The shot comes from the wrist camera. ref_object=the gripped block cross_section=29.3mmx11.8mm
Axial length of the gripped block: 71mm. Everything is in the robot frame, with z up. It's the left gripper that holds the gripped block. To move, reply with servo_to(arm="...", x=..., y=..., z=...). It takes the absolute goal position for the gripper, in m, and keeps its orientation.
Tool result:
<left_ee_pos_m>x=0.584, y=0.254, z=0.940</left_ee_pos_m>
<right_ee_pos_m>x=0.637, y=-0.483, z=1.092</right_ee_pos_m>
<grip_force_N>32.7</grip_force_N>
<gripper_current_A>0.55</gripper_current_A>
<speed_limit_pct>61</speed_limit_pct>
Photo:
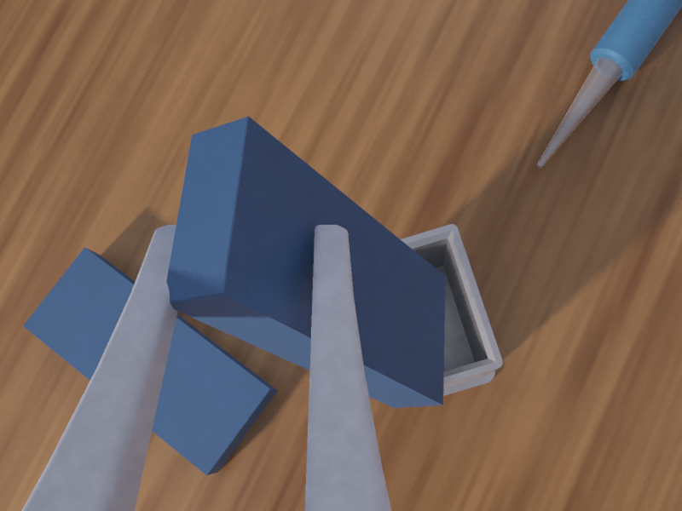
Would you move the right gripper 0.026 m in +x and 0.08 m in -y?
servo_to(arm="right", x=0.663, y=-0.563, z=1.092)
